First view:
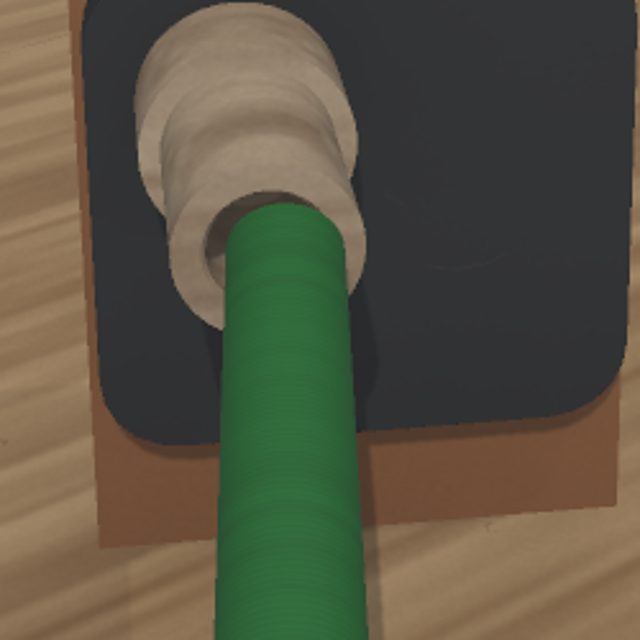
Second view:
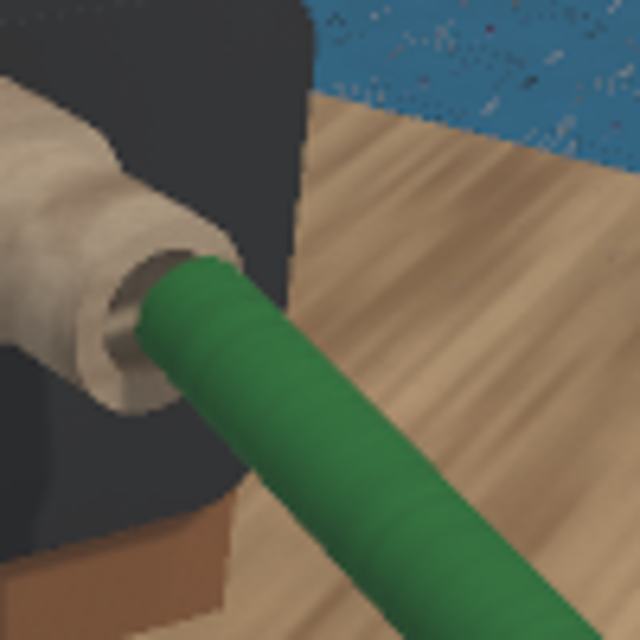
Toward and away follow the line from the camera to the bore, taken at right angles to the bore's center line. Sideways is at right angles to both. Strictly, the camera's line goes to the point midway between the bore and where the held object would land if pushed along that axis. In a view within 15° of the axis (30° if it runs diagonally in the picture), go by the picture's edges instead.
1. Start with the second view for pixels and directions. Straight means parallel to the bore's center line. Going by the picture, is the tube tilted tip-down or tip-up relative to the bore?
tip-up
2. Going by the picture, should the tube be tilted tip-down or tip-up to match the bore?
tip-down
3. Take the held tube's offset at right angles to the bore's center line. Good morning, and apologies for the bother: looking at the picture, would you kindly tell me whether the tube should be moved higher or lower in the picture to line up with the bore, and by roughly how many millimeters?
Lower, by 1.6 mm
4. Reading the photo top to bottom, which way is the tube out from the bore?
Toward the top
